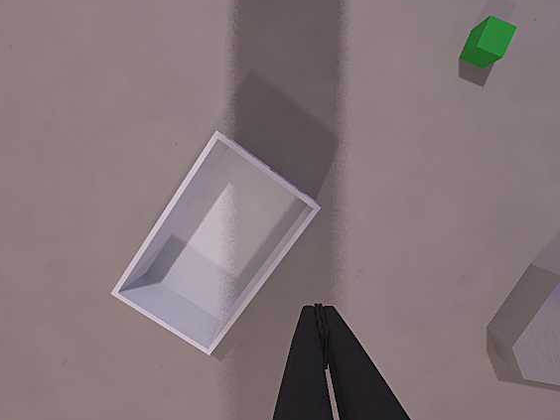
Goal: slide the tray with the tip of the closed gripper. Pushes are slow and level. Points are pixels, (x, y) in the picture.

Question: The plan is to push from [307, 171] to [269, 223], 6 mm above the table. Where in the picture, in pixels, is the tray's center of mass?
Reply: [222, 242]

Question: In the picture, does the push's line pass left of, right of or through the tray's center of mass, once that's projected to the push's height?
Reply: Right of it

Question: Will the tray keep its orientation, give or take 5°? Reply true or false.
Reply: false
